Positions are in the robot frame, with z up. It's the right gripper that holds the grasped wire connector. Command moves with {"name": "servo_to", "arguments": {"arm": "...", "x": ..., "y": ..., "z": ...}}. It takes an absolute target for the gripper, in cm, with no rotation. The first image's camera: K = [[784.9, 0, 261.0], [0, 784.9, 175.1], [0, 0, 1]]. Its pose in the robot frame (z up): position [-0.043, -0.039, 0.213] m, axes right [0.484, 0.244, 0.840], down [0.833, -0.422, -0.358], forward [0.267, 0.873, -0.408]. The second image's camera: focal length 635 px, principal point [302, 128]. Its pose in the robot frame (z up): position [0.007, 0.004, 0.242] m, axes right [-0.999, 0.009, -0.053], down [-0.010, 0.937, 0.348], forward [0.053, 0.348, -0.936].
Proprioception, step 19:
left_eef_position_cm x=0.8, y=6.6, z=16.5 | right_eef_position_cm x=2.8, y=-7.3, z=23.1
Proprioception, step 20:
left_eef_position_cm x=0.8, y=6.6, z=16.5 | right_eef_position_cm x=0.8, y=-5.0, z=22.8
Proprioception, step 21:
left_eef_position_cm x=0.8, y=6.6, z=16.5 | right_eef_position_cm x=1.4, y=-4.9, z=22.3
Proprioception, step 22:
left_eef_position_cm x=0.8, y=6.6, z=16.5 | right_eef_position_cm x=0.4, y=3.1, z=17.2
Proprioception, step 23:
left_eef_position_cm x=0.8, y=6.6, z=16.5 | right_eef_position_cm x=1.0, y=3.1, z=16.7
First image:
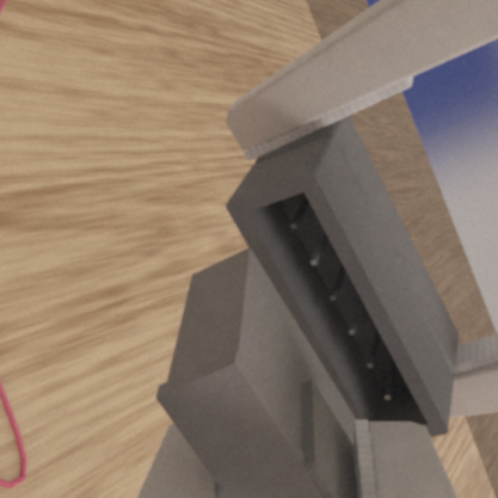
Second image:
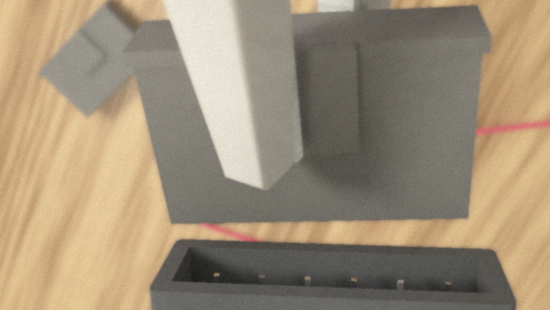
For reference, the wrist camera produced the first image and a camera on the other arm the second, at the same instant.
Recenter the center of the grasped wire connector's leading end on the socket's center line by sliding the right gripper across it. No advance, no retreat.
{"name": "servo_to", "arguments": {"arm": "right", "x": 0.8, "y": 3.1, "z": 17.4}}

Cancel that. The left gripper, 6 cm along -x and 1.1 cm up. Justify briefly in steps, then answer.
Now at x=0.8, y=6.6, z=16.5
Move by x=-6.0, y=0.0, z=1.1
x: 0.8 - 6.0 = -5.2
y: 6.6 + 0.0 = 6.6
z: 16.5 + 1.1 = 17.6
Answer: {"name": "servo_to", "arguments": {"arm": "left", "x": -5.2, "y": 6.6, "z": 17.6}}
